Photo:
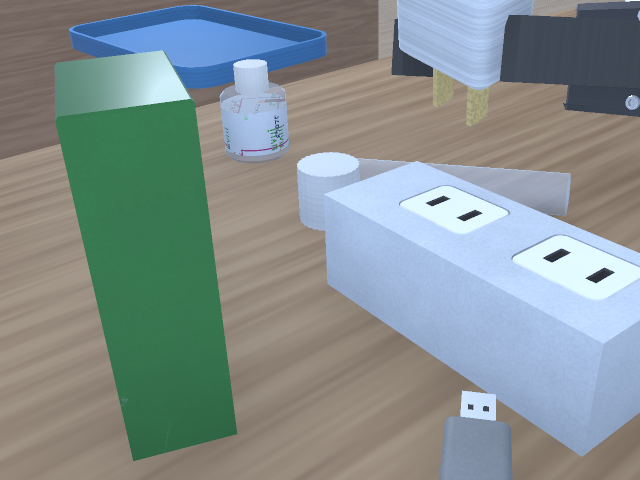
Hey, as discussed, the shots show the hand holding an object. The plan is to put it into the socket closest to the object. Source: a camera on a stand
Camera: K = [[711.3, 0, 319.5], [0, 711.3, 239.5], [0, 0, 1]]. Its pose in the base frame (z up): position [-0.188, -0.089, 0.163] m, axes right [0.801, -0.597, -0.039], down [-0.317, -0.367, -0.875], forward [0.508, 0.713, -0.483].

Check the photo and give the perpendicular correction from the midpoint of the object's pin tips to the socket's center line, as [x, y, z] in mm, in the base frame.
[0.0, 0.3, 0.0]

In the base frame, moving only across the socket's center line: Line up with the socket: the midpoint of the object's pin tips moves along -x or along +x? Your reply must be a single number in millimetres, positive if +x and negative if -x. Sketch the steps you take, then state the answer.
Move right ≈ -0.2 mm, along [0.68, -0.74, 0.00]
Move to the far side ≈ 0.2 mm, along [0.74, 0.68, 0.00]
x: -0.2 × 0.68 + 0.2 × 0.74 = 0.0 mm
Answer: 0.0

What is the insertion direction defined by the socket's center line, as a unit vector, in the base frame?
[0.00, 0.00, -1.00]

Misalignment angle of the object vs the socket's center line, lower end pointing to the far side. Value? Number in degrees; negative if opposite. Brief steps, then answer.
If it were straight, the object would be seen about 71° from end-on
It's seen about 55° from end-on
Its upper end leans 71 - 55 = 16° to the near side, so its lower end points to the far side
Answer: 16

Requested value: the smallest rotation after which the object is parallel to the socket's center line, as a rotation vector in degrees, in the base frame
[-10, 13, 0]

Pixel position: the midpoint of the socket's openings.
(453, 208)

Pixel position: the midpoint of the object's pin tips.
(459, 111)

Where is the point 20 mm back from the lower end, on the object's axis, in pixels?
(461, 45)

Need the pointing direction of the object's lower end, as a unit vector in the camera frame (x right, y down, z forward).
[0.12, 0.71, 0.70]

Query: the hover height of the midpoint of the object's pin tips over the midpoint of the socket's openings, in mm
29.4

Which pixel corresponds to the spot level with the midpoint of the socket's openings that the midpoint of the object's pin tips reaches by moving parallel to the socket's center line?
(454, 208)

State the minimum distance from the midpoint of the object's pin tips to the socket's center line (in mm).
0.3
